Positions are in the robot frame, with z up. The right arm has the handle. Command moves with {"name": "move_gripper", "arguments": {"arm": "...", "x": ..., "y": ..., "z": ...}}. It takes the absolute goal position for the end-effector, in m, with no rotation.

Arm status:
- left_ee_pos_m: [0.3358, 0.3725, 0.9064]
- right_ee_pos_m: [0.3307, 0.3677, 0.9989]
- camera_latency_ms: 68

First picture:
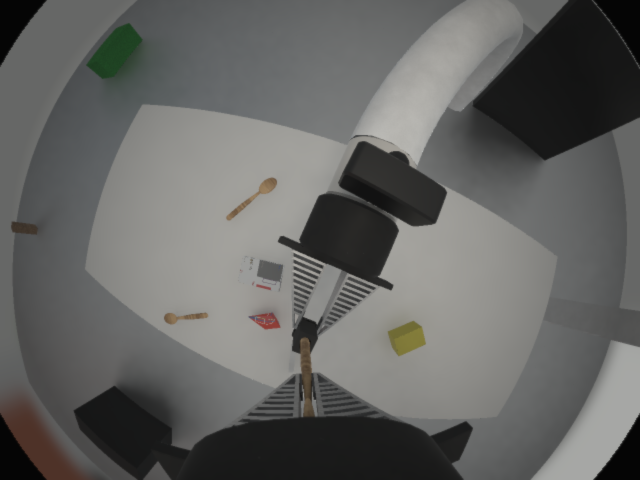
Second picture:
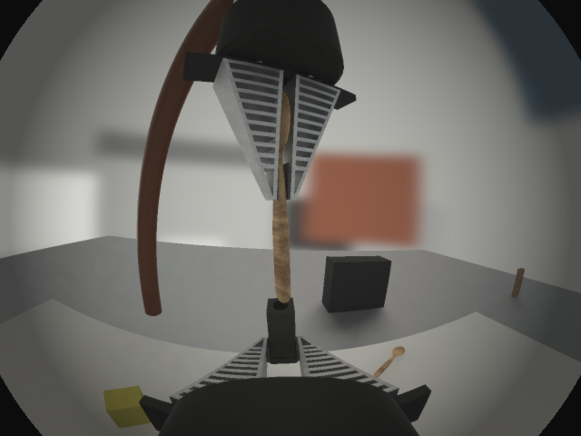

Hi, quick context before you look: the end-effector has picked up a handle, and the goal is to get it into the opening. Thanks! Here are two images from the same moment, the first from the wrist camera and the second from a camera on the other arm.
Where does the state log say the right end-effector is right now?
[0.3307, 0.3677, 0.9989]
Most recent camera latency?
68 ms
